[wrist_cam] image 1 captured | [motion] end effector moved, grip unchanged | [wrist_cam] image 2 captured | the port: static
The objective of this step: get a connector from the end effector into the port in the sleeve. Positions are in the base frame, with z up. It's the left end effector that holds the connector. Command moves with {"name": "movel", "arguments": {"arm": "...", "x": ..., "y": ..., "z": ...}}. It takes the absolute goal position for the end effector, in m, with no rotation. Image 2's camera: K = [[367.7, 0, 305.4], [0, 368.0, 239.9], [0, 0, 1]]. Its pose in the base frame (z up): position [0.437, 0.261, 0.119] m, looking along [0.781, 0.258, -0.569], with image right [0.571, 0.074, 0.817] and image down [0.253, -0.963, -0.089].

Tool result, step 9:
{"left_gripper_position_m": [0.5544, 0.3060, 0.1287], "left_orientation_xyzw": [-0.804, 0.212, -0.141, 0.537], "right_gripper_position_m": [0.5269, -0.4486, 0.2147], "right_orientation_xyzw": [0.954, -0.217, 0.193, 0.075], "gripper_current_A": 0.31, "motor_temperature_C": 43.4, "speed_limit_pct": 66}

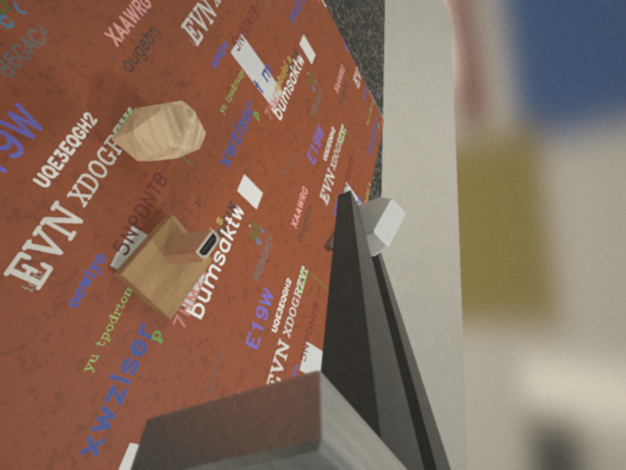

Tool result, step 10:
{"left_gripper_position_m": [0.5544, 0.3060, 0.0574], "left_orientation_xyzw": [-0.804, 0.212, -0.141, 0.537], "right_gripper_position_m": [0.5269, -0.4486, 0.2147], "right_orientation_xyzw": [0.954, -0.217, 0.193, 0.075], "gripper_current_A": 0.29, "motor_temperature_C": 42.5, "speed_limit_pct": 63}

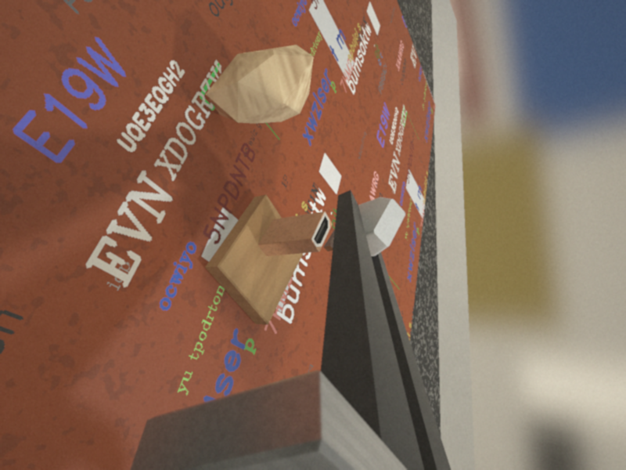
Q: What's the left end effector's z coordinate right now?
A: 0.0574

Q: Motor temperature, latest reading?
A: 42.5 C

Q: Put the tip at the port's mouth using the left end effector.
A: {"name": "movel", "arguments": {"arm": "left", "x": 0.5572, "y": 0.3104, "z": 0.0492}}
